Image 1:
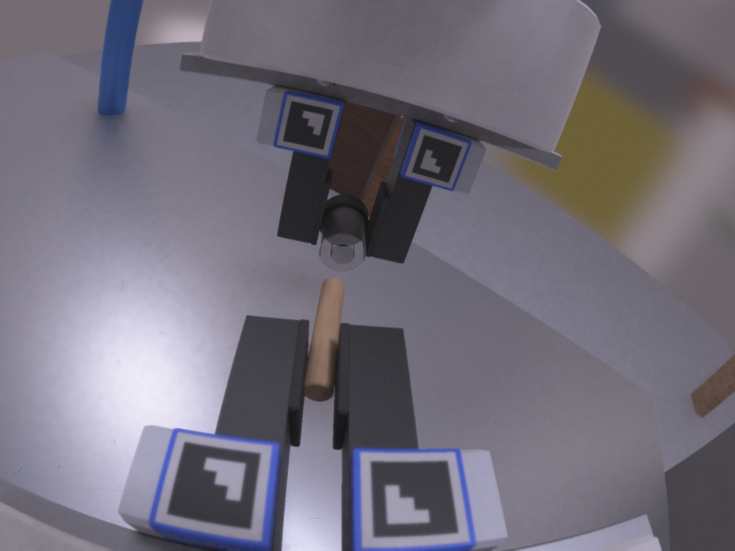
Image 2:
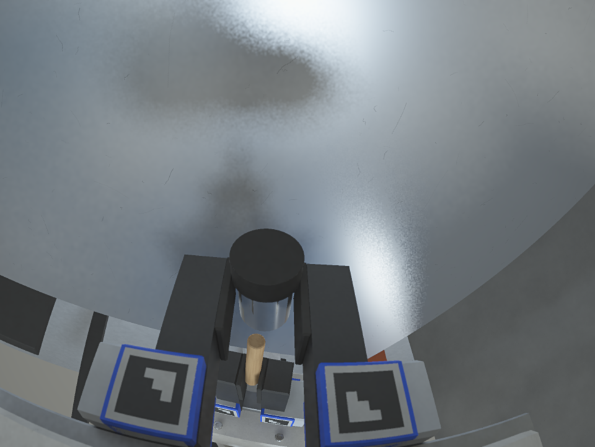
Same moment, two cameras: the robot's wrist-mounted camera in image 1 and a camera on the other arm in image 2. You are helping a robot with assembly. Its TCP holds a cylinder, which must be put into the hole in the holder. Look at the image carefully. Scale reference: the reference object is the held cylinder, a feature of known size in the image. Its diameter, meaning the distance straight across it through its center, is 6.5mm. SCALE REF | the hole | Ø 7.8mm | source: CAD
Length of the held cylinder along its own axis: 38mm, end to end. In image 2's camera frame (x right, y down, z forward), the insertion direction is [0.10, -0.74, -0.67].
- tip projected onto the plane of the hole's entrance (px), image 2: (256, 314)
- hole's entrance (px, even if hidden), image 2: (264, 310)
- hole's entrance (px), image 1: (342, 254)
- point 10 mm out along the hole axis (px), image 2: (264, 325)
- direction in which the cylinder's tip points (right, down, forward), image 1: [0.02, -0.56, 0.83]
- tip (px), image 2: (256, 340)
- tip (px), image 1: (333, 286)
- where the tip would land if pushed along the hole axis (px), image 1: (336, 248)
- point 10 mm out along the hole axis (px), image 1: (341, 273)

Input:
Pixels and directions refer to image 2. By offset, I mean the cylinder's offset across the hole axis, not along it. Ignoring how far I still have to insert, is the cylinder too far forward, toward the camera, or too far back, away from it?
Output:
It's too far forward.

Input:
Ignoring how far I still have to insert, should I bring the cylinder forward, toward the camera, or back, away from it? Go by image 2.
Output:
I should bring it back.

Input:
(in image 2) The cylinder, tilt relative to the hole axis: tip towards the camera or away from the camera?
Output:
away

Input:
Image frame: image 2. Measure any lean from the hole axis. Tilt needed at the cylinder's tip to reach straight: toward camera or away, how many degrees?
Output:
Toward, 3°
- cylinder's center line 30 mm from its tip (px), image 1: (321, 365)

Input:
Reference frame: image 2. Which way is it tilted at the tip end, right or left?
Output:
right

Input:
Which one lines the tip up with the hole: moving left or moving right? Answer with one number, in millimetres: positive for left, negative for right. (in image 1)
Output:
-2

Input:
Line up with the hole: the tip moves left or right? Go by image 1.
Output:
right
